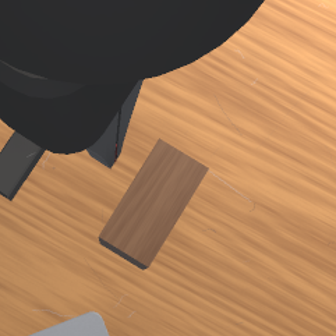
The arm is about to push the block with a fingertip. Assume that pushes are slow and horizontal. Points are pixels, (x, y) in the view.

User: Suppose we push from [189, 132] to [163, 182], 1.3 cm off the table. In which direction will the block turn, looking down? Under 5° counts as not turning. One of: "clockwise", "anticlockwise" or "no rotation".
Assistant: no rotation

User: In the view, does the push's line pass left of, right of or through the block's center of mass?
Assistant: Through it

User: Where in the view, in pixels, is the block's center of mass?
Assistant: [150, 209]

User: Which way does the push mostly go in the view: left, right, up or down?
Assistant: down
